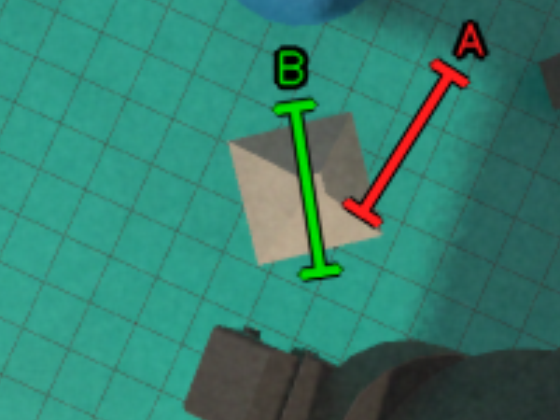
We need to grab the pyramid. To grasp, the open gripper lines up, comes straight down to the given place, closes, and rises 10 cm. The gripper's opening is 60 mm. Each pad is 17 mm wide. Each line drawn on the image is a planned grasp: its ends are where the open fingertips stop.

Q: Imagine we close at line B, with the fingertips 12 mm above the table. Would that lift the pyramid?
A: No.
